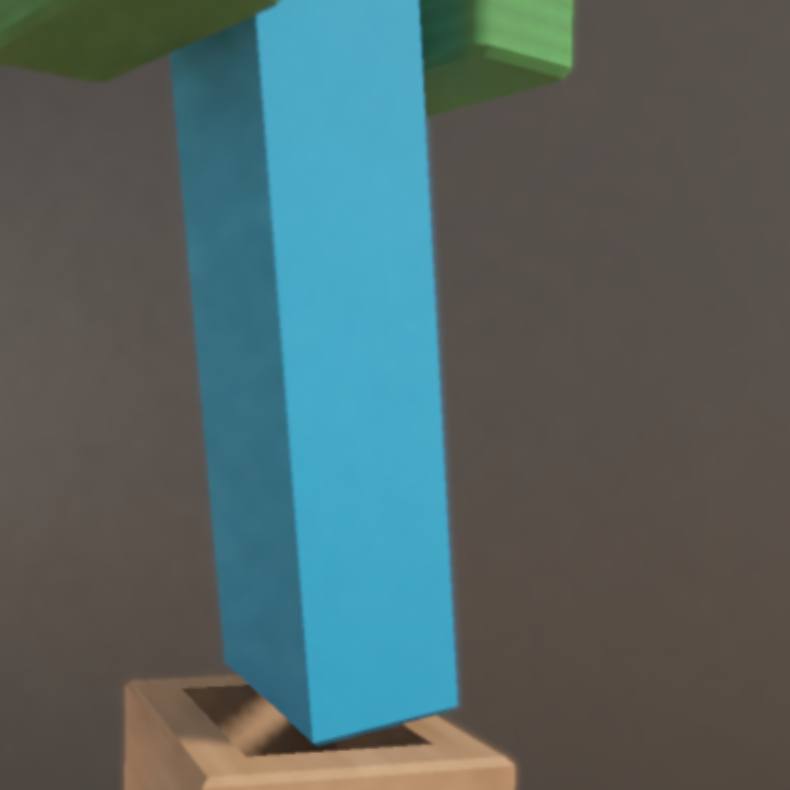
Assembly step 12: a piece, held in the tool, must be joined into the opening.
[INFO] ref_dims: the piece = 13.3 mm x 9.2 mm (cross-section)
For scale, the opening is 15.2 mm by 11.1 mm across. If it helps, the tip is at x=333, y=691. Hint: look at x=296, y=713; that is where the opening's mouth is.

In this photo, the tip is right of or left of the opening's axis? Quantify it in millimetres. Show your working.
Tip at x=333, y=691, opening at x=296, y=713
Gap along the axis ≈ 1.5 mm
Pushed straight in, it lands at x=333, y=714
Its miss has a component of 37.1 px right
Scale that way ≈ 16.29 px/mm
Offset = 37.1 / 16.29 = 2.3 mm
=> 2.3 mm right

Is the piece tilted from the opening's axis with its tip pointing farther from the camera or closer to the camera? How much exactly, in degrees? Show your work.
If it were straight, the piece would be seen about 76° from end-on
It's seen about 66° from end-on
Its tail end leans 76 - 66 = 10° closer to the camera, so its tip points farther from the camera
=> 10° farther

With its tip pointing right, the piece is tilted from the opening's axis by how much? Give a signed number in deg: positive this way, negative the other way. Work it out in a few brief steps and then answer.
Tip at x=333, y=691
30 mm back along its center line: x=297, y=198
If it were straight, that would be at x=339, y=204
The difference has a component of 41.8 px left
At about 16.89 px/mm, that's 41.8 / 16.89 = 2.5 mm
Its tail end leans asin(2.5 / 30) = 5° that way, so its tip points right
=> 5

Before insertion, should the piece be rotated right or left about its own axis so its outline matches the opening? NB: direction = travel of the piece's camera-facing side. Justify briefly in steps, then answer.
Across its tip, its midline runs from x=274, y=705 to x=391, y=677
Matched to the opening, that would run from x=271, y=703 to x=394, y=679
So it's rolled about 6° right
=> Left

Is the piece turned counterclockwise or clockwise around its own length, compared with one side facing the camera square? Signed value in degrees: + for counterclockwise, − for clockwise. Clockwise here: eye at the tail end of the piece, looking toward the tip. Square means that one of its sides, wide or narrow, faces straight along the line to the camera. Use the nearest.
25
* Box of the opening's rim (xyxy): [181, 680, 433, 757]
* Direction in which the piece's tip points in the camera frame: [0.09, 0.98, 0.16]
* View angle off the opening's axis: 75°
